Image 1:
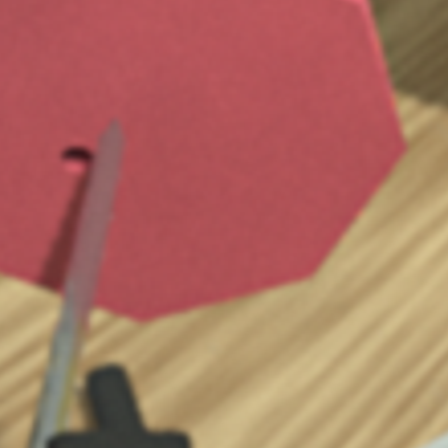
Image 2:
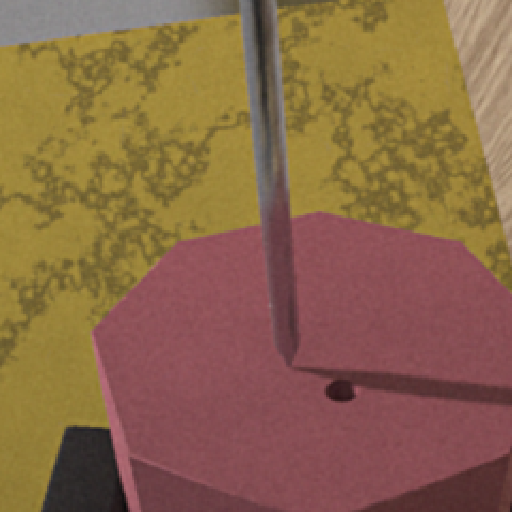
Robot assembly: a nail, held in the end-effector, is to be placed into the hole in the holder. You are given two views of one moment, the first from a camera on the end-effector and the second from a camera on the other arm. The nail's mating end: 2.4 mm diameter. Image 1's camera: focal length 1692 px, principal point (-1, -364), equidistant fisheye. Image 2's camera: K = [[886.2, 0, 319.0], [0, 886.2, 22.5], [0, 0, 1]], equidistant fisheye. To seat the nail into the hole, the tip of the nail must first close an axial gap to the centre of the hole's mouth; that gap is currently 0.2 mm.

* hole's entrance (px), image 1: (77, 158)
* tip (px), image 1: (116, 119)
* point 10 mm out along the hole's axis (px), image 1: (76, 232)
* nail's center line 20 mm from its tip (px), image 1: (85, 264)
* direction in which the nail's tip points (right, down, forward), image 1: [0.17, -0.30, 0.94]
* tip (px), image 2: (289, 365)
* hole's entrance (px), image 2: (341, 391)
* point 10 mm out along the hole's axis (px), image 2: (343, 304)
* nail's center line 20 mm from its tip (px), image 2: (274, 198)
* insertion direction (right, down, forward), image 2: [0.00, 0.93, 0.36]
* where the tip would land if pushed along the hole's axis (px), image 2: (289, 367)
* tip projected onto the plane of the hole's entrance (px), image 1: (116, 118)
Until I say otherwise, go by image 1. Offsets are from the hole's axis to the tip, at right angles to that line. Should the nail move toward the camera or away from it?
away
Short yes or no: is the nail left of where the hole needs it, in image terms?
No
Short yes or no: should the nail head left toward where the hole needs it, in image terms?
Yes
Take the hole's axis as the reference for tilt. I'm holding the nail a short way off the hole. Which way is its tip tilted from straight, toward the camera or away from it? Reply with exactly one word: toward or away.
away
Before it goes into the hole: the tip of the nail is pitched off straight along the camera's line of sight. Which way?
Away from the lens
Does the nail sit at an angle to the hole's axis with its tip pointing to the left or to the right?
right
